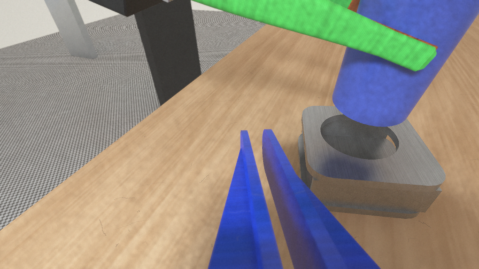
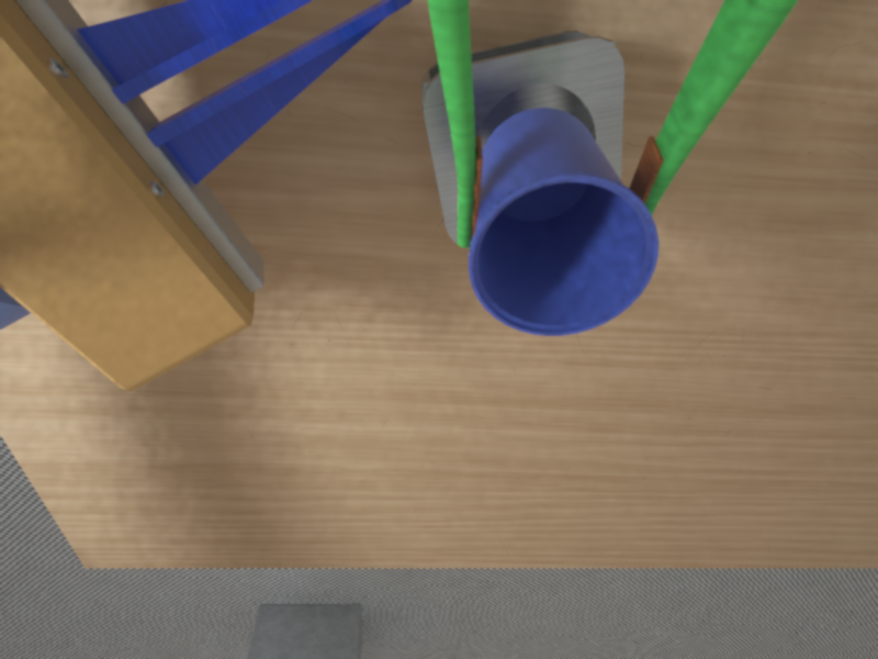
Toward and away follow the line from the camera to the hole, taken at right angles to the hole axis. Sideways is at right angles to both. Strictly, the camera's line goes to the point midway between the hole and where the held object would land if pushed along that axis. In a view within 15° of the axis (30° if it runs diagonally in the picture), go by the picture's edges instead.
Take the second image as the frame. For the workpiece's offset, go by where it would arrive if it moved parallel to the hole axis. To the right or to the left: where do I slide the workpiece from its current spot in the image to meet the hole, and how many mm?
To the right, 5.2 mm
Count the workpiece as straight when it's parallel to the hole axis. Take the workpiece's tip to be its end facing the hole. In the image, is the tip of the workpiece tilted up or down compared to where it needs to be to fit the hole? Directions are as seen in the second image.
up
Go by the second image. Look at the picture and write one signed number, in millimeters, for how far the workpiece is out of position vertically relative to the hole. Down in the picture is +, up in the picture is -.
-1.2 mm
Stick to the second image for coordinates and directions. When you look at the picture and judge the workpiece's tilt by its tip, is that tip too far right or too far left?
The tip is too far right.
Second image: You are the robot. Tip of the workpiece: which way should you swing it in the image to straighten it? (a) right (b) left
b
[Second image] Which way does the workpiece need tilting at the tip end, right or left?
Left
